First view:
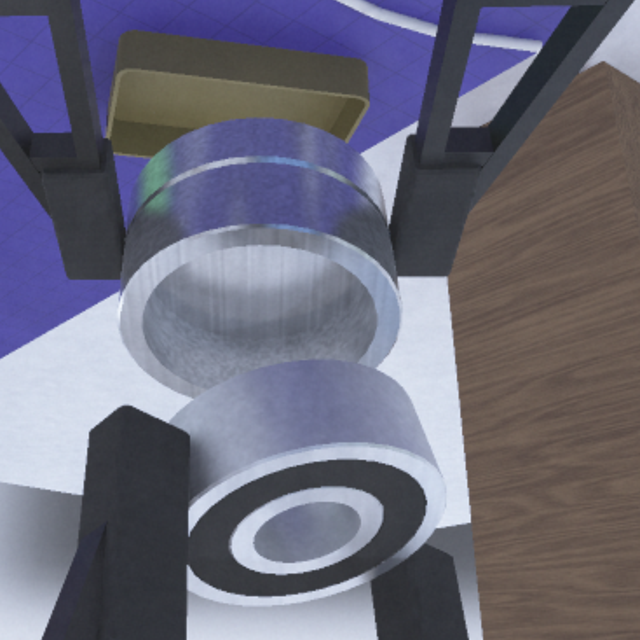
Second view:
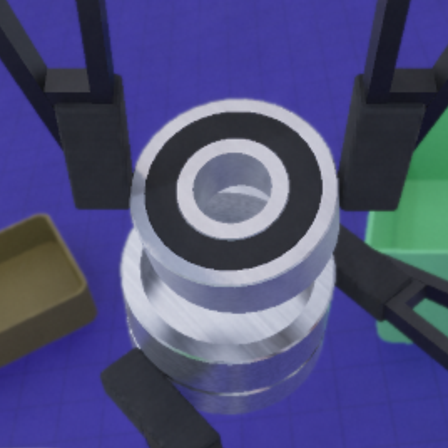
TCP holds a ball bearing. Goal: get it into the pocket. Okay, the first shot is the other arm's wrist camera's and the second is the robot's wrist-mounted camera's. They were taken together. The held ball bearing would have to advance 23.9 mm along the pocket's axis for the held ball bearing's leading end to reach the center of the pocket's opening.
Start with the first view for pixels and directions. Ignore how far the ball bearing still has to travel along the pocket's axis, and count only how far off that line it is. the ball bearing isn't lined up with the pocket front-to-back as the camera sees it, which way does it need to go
back, away from the camera

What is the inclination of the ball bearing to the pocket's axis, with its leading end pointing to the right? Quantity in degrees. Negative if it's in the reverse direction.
-10.9

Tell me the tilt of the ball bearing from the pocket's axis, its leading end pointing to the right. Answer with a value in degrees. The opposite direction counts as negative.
-10.9

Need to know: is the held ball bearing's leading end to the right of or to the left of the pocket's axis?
Right

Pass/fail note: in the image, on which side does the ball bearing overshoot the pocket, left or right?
Right
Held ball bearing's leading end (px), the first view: (283, 448)
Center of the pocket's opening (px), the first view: (259, 327)
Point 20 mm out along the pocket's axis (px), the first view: (262, 446)
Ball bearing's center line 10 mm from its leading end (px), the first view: (303, 520)
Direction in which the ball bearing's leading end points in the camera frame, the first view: [-0.17, -0.66, 0.74]
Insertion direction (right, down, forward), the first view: [0.02, -0.69, 0.72]
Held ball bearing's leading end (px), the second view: (239, 219)
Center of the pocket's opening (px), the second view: (227, 264)
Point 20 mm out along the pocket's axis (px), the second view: (229, 204)
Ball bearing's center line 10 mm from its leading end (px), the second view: (233, 192)
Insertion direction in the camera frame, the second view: [0.03, 0.63, 0.78]
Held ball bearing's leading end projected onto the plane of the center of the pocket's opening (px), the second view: (236, 290)
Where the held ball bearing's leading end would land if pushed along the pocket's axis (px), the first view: (276, 302)

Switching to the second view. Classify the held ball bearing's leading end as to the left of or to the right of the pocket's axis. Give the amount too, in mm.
Right, 1.9 mm

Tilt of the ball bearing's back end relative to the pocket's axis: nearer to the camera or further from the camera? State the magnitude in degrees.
Nearer, 8.7°

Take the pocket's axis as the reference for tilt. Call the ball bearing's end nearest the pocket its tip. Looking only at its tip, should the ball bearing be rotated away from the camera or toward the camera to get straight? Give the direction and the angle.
Toward the camera, 8.7°
